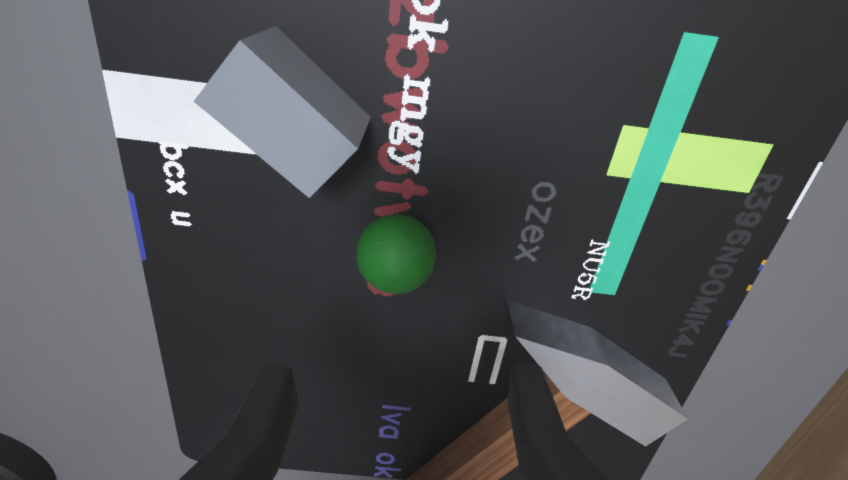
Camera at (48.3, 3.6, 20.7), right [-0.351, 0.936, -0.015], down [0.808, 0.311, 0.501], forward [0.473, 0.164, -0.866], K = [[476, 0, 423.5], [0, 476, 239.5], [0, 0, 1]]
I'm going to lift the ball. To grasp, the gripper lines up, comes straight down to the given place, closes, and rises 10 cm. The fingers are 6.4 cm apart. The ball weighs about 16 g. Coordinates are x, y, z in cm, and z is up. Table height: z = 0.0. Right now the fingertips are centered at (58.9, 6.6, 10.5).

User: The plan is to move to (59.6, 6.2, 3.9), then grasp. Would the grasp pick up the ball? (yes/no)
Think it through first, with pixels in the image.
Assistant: Open fingertips: (319, 276) and (470, 275)
Their height above the table: 3.9 cm
Way in: clear.
Between the pads: nothing. They close 0.2 cm short of it.
Answer: no

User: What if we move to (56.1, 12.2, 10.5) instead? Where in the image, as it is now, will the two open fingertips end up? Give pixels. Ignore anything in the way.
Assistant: (502, 373) and (724, 373)

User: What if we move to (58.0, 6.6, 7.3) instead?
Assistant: (324, 299) and (506, 298)

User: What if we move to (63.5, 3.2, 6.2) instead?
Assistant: (214, 359) and (368, 359)

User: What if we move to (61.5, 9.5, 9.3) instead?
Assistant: (365, 429) and (545, 429)

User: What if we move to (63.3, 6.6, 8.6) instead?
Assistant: (282, 424) and (450, 424)

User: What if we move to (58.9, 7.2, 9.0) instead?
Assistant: (324, 356) and (519, 355)

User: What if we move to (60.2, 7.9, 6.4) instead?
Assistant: (345, 336) and (509, 336)

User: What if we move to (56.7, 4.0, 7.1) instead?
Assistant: (258, 245) and (451, 243)
